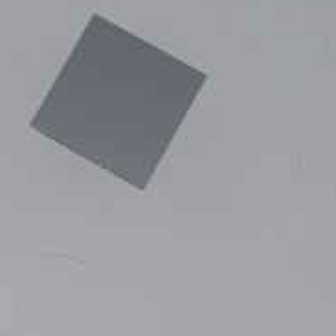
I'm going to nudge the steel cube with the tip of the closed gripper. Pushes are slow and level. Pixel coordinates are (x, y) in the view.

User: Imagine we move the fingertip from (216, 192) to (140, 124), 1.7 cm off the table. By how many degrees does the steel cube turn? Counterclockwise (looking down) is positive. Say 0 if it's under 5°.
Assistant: 0
